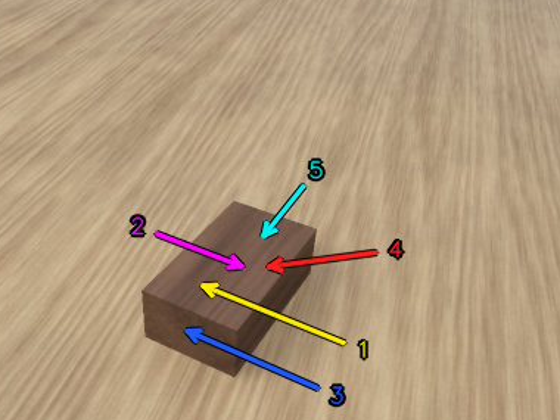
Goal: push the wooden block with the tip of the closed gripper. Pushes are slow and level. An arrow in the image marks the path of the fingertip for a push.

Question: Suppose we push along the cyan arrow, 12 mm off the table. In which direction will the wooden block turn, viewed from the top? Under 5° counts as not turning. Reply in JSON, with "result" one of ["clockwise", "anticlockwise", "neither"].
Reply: {"result": "neither"}
